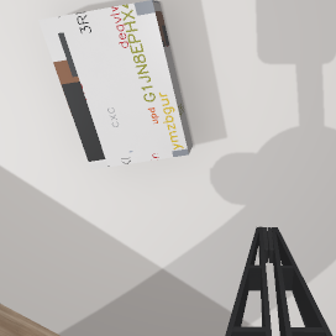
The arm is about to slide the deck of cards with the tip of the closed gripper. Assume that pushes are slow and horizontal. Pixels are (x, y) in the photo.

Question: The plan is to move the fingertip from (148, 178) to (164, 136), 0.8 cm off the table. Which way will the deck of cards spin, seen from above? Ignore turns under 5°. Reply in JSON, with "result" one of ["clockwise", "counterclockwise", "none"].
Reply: {"result": "counterclockwise"}
